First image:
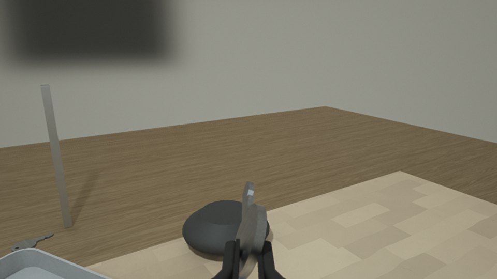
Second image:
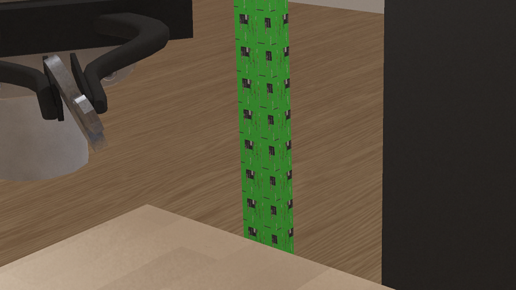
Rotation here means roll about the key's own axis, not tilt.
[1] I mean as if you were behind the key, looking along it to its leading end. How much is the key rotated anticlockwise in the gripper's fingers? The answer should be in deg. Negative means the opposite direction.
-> -22
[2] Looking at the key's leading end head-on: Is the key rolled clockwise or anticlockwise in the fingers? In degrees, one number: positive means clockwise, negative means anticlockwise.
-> -22
